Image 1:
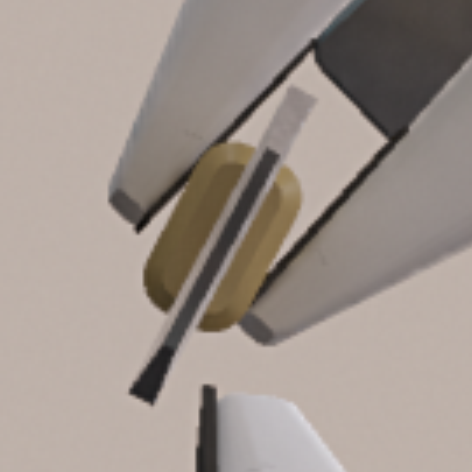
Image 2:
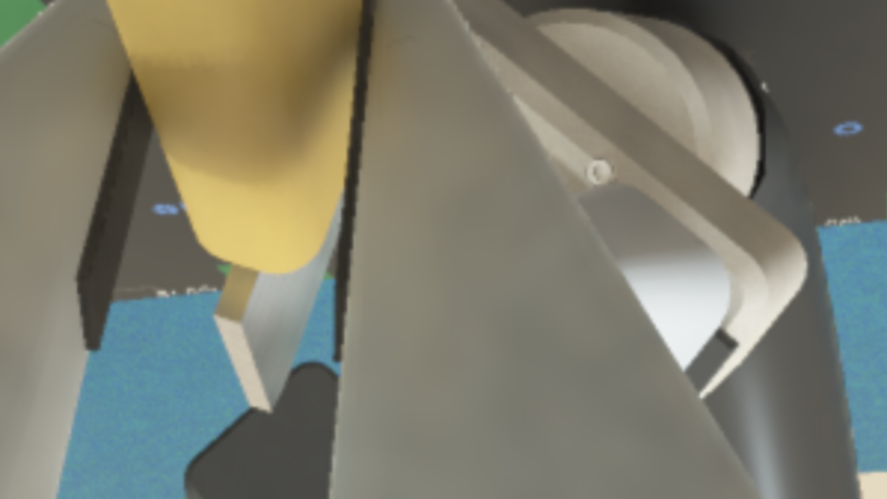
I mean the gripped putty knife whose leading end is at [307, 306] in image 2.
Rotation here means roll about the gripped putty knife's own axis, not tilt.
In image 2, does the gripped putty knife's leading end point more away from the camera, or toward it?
Away
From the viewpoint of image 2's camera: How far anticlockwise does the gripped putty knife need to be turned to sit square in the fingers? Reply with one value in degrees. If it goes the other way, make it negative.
15
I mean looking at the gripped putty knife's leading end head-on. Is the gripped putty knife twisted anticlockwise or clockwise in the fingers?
Anticlockwise
